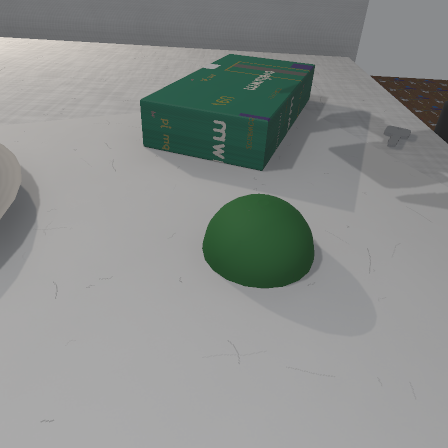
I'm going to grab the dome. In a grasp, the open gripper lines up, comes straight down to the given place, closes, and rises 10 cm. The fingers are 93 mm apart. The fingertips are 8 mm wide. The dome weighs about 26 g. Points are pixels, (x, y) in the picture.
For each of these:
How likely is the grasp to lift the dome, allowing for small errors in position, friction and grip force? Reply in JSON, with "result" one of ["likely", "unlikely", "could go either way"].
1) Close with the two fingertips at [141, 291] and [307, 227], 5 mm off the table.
{"result": "likely"}
